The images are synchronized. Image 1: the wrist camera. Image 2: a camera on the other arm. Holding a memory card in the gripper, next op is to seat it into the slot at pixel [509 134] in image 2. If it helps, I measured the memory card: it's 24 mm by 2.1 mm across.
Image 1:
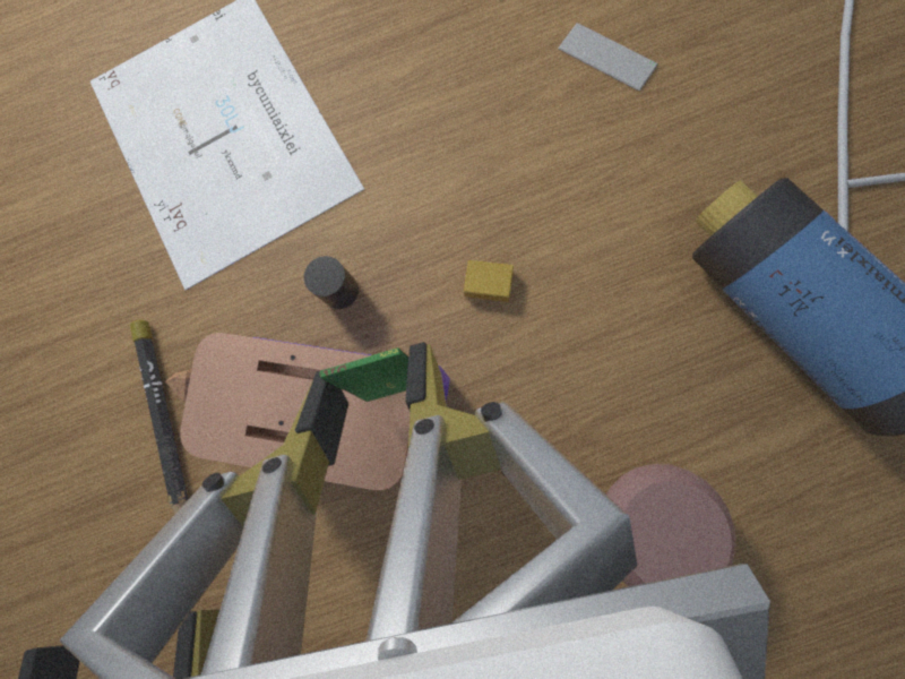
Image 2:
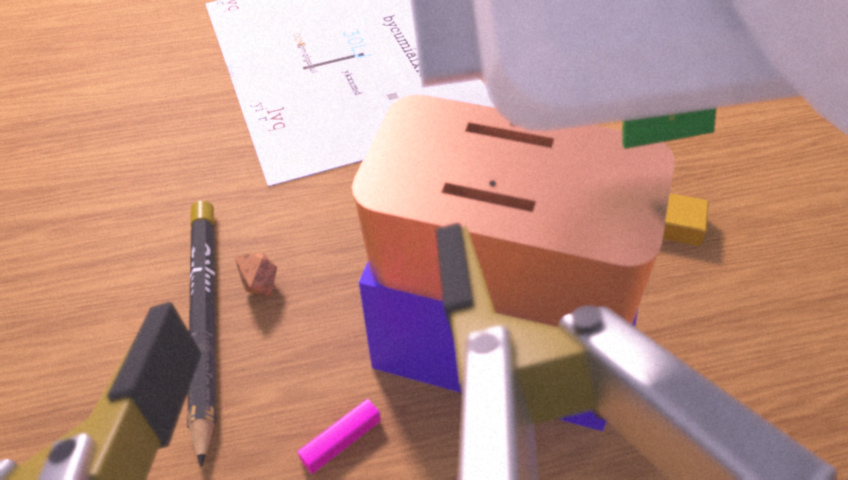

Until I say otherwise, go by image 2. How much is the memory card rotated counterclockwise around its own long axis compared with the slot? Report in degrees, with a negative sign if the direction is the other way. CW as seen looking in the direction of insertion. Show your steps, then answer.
Across its leading end, its midline runs from (623,147) to (713,131)
Matched to the slot, that would run from (621,138) to (716,141)
So it's rolled about 23° counterclockwise
=> 23
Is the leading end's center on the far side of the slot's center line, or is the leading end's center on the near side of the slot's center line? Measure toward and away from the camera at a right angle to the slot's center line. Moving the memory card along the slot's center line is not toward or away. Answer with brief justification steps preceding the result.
Image 2: leading end at (667,139), slot at (509,134)
Image 1: leading end at (399,390), slot at (290,370)
Let g be the gap along the axis, d the offset away from image 2's camera, and s the offset to the right in image 2
s ≈ 43.1 mm
In image 2 it looks 0.3 mm out along the axis: 0.69 g + 0.72 d - 0.11 s = 0.3
In image 1 it looks 4.5 mm across the axis (down is positive): -1.0 d + 0.04 s = 4.5
Solving: g = 10.2 mm, d = -2.8 mm
=> Near side
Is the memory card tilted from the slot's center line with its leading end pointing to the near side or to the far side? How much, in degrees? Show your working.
If it were straight, the memory card would be seen about 45° from end-on
It's seen about 58° from end-on
Its rear end leans 58 - 45 = 13° to the far side, so its leading end points to the near side
=> 13° to the near side
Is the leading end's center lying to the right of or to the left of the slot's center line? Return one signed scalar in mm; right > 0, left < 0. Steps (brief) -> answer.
Leading end at (667,139), slot at (509,134)
Gap along the axis ≈ 9.9 mm
Pushed straight in, it lands at (660,164)
Its miss has a component of 153.9 px right
Scale that way ≈ 3.57 px/mm
Offset = 153.9 / 3.57 = 43.1 mm
=> 43.1
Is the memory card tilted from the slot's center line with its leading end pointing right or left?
Right
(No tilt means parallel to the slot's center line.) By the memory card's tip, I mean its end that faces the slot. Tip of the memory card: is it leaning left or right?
Right.
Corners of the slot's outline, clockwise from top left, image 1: (258,359), (325,370), (323,381), (256,370)
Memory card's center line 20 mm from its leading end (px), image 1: (375,374)
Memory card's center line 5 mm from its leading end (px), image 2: (668,123)
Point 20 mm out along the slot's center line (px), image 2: (511,83)
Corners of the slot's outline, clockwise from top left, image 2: (468,121), (554,138), (551,148), (464,131)
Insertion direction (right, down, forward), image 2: [0.06, 0.58, 0.82]
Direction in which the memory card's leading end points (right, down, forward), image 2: [0.17, 0.77, 0.62]
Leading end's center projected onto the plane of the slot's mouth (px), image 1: (405,389)
